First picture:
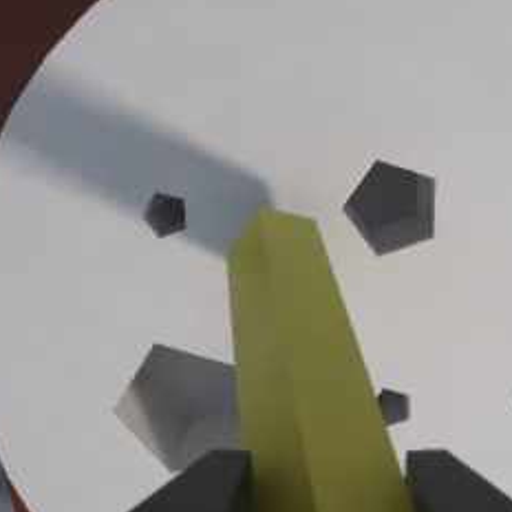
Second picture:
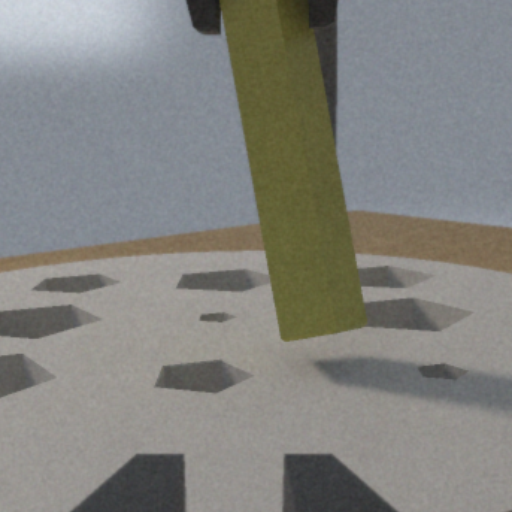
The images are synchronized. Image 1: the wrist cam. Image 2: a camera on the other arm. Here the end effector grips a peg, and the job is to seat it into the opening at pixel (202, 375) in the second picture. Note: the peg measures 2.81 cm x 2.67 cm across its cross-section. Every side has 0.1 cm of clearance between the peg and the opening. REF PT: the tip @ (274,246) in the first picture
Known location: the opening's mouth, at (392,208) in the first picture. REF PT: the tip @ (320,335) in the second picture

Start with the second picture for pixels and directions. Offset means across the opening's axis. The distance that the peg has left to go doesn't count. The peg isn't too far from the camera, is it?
Yes, it is.
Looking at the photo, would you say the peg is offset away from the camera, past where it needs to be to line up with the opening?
Yes
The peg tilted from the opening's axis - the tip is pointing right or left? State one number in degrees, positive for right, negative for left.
9
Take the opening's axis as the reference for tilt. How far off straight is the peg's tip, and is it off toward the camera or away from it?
15°, toward the camera
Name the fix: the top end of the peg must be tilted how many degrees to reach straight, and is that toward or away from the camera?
15 degrees toward the camera
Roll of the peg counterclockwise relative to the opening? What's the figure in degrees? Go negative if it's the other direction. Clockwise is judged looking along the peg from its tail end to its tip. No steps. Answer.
-1
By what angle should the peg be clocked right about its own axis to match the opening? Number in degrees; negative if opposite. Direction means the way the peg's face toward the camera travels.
1
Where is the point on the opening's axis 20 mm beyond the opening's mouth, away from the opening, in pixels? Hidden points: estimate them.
(199,311)
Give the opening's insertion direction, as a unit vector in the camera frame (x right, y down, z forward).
[0.03, 0.97, 0.25]
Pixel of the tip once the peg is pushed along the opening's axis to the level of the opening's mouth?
(320,363)
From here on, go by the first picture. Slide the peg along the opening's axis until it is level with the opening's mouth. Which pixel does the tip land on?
(277,239)
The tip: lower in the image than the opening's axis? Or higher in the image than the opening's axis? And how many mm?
10.0 mm lower
